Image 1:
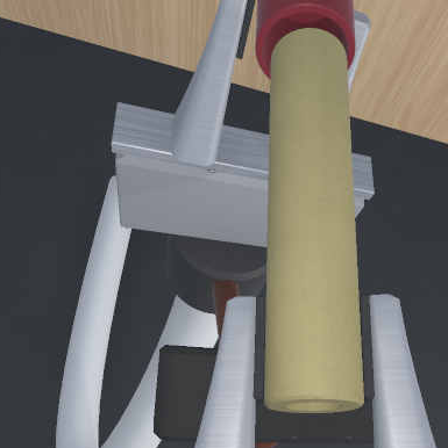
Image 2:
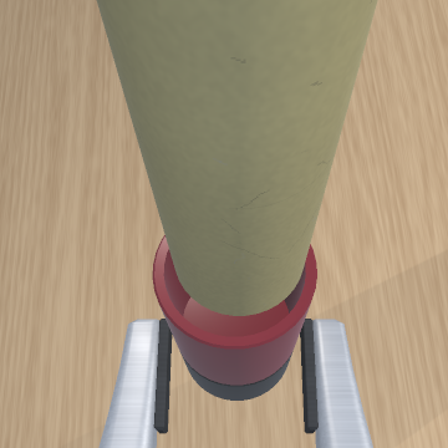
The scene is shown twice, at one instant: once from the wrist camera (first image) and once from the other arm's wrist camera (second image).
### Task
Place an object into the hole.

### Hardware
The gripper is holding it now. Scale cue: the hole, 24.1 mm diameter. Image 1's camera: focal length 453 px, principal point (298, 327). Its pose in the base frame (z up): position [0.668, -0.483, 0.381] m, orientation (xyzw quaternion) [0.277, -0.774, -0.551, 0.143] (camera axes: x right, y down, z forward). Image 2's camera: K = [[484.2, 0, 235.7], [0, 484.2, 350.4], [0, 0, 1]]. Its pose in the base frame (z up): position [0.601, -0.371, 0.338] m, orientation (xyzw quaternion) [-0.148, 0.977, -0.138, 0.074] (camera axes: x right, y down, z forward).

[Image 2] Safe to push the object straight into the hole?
Yes. It's lined up and straight, so guide it straight in.
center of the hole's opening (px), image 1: (305, 53)
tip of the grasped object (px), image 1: (308, 63)
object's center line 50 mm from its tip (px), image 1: (311, 220)
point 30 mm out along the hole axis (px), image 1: (306, 140)
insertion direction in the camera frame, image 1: [0.00, -0.95, 0.31]
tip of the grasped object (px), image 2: (239, 254)
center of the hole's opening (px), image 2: (234, 269)
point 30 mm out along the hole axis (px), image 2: (231, 149)
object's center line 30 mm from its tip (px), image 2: (238, 115)
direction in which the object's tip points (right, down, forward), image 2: [0.01, 0.28, 0.96]
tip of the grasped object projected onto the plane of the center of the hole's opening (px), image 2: (239, 266)
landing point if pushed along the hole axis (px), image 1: (308, 52)
